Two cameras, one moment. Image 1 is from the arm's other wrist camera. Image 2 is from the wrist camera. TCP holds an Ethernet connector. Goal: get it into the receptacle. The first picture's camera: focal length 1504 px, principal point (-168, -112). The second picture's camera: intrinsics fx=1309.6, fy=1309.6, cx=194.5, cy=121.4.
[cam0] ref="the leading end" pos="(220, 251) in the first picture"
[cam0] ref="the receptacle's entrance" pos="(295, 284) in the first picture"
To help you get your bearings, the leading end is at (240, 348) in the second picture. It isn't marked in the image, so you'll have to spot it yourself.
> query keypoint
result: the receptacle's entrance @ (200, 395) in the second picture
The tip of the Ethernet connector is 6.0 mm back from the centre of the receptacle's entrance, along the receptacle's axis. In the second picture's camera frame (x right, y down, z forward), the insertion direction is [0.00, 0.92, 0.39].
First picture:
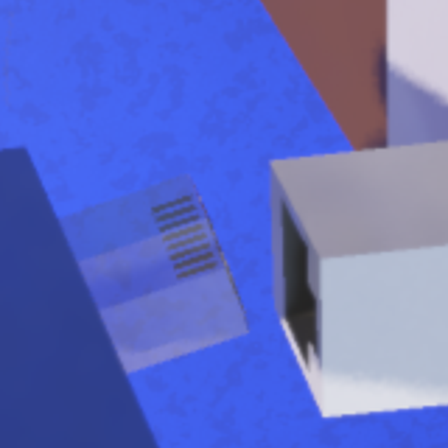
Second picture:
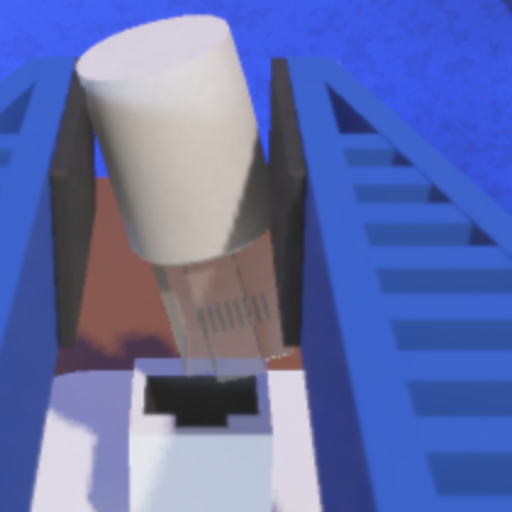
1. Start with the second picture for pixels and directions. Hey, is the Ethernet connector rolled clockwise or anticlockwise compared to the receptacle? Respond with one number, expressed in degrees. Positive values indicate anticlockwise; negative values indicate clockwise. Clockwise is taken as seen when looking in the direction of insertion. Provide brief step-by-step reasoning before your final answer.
Across its leading end, its midline runs from (187, 360) to (293, 336)
Matched to the receptacle, that would run from (187, 360) to (293, 336)
So it's rolled about 0°
=> 0
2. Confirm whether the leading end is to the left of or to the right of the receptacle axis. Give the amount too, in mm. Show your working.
Leading end at (240, 348), receptacle at (200, 395)
Gap along the axis ≈ 6.0 mm
Pushed straight in, it lands at (239, 396)
Its miss has a component of 38.6 px to the right
Scale that way ≈ 9.26 px/mm
Offset = 38.6 / 9.26 = 4.2 mm
=> Right, 4.2 mm
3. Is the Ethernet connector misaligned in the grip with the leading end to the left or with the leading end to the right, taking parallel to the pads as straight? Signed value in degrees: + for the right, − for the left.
15
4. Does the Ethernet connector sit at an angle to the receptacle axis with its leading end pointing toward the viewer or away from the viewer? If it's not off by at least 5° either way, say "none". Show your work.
If it were straight, the Ethernet connector would be seen about 57° from end-on
It's seen about 57° from end-on
Its rear end leans 57 - 57 = 0°
=> none
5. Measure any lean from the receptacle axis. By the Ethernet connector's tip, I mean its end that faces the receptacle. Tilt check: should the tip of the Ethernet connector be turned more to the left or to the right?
left
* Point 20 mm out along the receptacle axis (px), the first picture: (51, 311)
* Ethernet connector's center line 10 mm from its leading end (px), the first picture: (103, 291)
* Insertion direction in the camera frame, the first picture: [0.99, -0.12, -0.05]
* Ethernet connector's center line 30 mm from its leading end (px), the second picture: (166, 96)
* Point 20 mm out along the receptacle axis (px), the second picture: (201, 230)
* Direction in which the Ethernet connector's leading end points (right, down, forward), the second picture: [0.25, 0.89, 0.39]
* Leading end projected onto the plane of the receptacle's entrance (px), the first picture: (295, 243)
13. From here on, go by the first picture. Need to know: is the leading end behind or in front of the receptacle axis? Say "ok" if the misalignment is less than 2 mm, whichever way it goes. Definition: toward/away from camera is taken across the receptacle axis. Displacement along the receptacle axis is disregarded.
In front
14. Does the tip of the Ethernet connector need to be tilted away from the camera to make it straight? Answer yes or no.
yes
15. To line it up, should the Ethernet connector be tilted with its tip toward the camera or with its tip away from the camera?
Tilt it 8° with its tip away from the camera.
